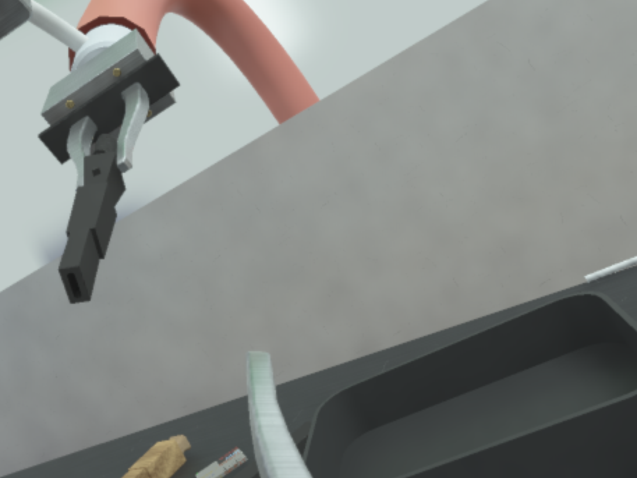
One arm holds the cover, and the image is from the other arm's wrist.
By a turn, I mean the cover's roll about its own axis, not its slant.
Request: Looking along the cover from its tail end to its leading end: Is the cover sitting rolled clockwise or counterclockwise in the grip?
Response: counterclockwise
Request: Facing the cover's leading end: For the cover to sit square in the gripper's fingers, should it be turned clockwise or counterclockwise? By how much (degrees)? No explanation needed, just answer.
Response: counterclockwise, 23°
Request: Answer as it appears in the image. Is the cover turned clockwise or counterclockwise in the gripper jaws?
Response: clockwise
